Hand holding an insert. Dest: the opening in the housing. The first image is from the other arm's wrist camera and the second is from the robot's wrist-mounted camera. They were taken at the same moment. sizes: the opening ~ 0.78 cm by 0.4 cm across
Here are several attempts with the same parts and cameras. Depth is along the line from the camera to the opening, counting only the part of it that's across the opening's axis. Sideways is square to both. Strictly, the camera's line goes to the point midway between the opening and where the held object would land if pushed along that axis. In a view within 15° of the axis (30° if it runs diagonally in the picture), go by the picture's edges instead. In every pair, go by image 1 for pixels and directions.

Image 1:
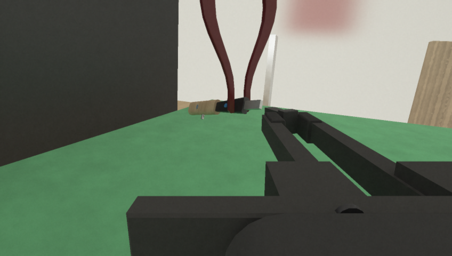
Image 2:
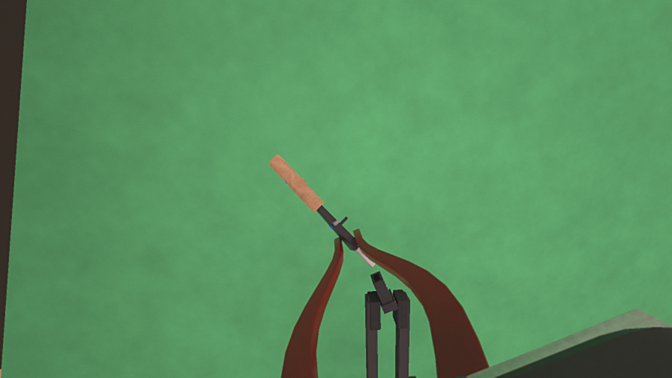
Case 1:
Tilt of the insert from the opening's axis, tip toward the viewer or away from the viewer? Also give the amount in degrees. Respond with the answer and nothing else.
Away, 14.9°

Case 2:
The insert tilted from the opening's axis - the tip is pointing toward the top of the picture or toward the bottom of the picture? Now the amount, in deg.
Up, 15.1°

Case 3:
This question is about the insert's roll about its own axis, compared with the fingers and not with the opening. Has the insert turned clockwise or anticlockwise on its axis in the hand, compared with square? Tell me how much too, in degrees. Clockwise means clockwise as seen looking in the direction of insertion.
Anticlockwise, 19.9°

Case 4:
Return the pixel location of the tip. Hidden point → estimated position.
(261, 104)

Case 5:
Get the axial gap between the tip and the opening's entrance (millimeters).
13.2 mm

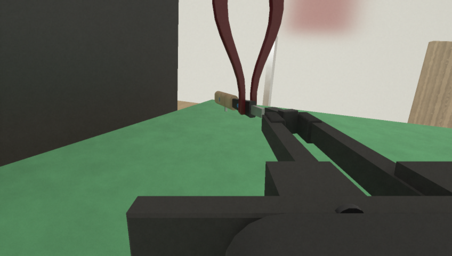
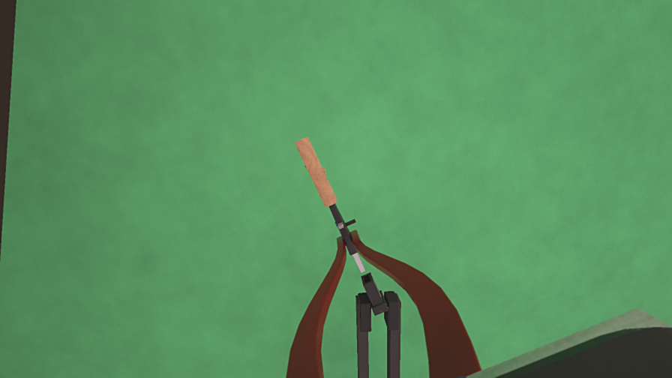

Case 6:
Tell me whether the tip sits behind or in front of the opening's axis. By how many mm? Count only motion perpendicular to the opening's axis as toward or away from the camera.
0.0 mm

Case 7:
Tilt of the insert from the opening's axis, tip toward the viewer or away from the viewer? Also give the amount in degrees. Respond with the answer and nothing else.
0.0°

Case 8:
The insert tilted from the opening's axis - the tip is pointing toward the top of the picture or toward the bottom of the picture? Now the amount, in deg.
0.0°

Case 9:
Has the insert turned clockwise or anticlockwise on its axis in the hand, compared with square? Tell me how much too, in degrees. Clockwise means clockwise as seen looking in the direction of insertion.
0.0°

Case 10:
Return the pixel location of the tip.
(263, 113)

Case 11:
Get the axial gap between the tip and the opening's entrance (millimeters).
7.8 mm

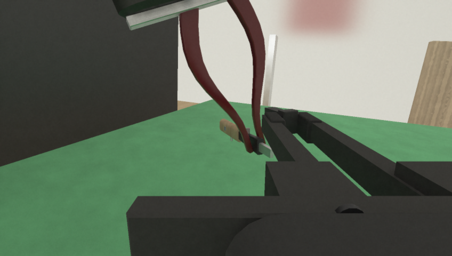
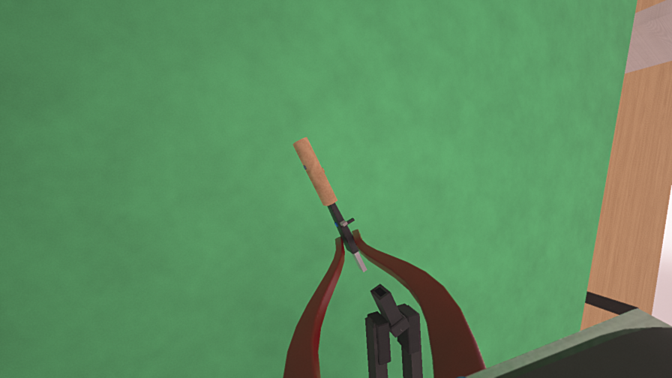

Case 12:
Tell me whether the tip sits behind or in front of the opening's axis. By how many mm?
Behind, 17.1 mm

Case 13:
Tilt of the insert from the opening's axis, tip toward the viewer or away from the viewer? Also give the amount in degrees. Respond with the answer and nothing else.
Away, 0.3°

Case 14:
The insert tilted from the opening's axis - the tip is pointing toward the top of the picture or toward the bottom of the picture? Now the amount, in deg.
Up, 0.8°

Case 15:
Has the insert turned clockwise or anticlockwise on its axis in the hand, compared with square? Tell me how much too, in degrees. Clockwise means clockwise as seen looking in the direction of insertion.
Anticlockwise, 19.6°

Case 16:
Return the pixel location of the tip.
(271, 153)

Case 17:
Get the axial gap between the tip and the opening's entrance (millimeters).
0.2 mm

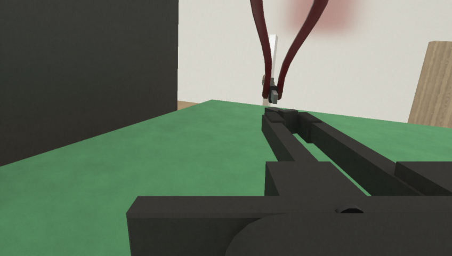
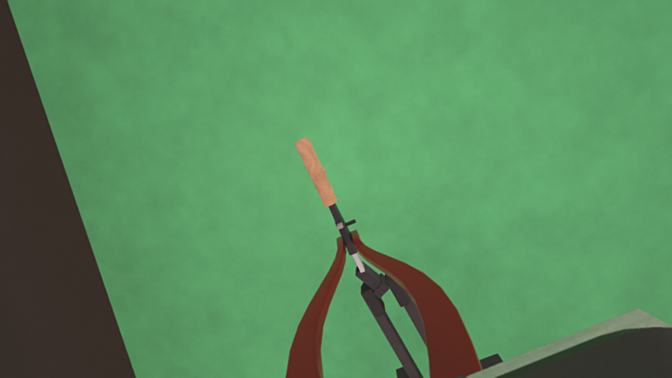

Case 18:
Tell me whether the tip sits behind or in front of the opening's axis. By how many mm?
Behind, 1.9 mm

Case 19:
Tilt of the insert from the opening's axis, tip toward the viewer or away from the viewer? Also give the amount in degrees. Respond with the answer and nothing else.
Toward, 25.2°

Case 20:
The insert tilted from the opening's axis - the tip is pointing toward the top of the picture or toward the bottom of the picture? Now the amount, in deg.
Down, 12.1°

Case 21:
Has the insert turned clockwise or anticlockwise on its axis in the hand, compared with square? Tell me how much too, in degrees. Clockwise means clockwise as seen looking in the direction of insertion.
Clockwise, 3.0°

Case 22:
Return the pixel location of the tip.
(275, 99)

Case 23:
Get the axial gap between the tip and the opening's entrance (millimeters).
1.1 mm

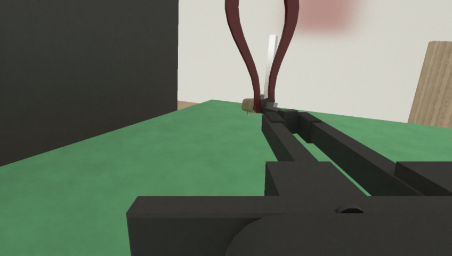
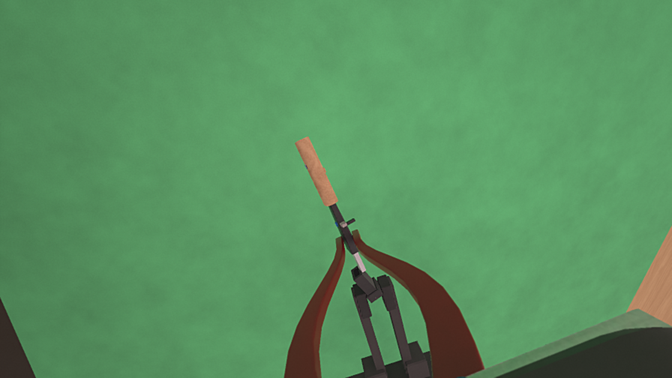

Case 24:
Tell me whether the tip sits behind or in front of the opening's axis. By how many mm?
Behind, 4.2 mm

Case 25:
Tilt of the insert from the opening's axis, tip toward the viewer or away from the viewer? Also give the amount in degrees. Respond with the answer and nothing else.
Toward, 15.9°

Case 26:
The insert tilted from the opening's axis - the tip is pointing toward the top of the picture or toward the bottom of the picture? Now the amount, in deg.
Up, 3.1°

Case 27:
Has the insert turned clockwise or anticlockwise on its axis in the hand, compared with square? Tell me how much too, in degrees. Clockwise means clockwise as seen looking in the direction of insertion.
Anticlockwise, 14.8°

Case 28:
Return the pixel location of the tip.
(274, 107)

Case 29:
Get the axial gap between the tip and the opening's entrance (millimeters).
2.5 mm

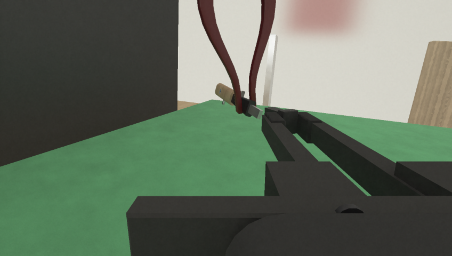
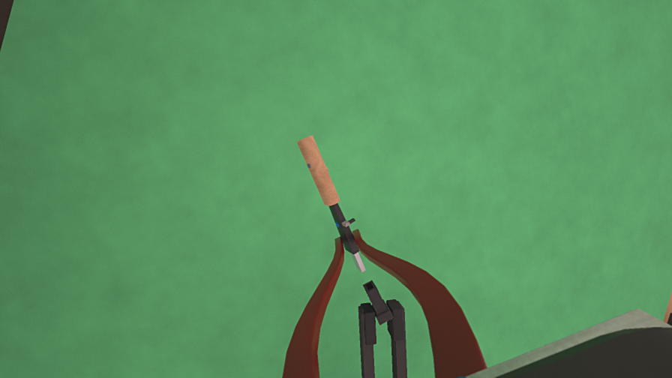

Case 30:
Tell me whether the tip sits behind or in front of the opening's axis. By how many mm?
Behind, 0.7 mm

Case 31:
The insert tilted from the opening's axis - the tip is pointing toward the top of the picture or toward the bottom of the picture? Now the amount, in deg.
Down, 6.3°

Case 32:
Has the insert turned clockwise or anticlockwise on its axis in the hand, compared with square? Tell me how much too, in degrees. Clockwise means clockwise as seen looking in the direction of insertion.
Anticlockwise, 23.7°

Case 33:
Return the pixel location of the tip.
(260, 114)

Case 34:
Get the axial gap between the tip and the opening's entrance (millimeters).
12.3 mm
